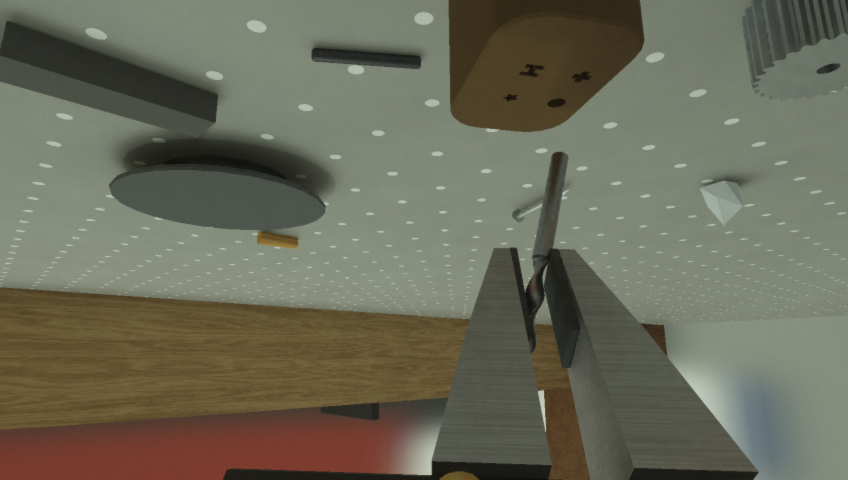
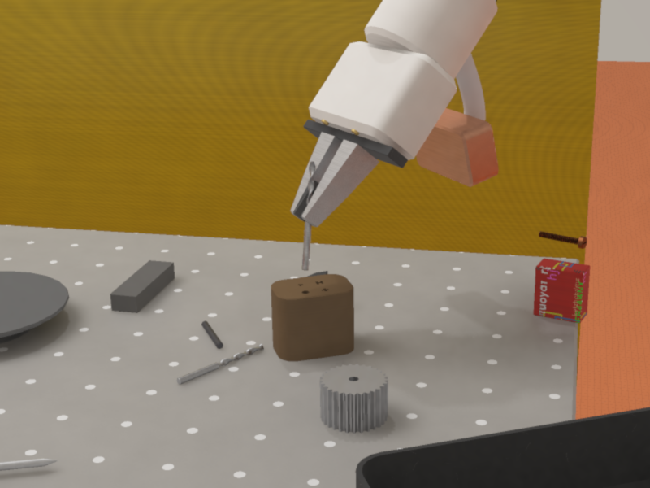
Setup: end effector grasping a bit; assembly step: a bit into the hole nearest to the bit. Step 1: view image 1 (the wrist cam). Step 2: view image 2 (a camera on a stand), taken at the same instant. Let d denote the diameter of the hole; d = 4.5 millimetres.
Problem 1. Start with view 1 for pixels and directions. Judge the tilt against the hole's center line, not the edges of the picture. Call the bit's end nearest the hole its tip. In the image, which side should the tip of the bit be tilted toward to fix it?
Left
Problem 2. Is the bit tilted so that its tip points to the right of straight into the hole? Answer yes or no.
yes
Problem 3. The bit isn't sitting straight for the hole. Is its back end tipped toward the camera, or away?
Toward
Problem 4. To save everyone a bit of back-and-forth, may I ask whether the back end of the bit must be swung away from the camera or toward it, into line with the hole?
Away
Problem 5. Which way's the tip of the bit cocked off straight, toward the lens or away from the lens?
Away
